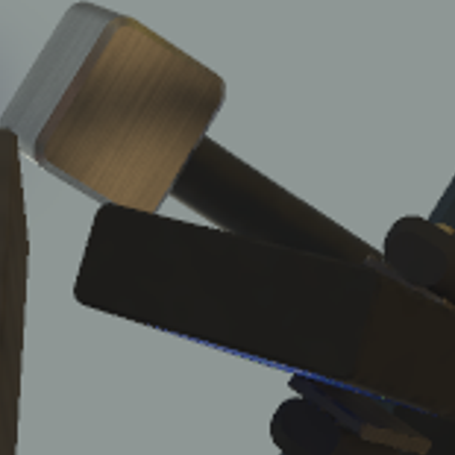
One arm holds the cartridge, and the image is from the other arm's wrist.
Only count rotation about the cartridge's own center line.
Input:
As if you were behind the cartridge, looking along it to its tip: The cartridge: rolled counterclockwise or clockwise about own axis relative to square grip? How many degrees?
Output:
Clockwise, 18°
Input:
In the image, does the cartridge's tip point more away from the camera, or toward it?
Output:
Toward
